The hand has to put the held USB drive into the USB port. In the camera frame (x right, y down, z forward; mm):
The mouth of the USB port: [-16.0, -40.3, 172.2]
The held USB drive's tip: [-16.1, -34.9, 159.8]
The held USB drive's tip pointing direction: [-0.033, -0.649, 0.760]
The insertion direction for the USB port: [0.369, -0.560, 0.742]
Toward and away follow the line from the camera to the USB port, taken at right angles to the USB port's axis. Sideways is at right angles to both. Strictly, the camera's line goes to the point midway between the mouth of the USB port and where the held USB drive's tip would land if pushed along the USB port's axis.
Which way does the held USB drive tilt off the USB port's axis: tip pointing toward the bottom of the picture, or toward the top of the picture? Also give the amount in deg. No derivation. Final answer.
Up, 19°

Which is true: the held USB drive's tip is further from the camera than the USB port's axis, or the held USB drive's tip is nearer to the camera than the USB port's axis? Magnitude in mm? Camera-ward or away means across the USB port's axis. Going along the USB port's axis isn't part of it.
Nearer, 5.6 mm

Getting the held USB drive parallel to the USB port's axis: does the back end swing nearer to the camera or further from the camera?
Further
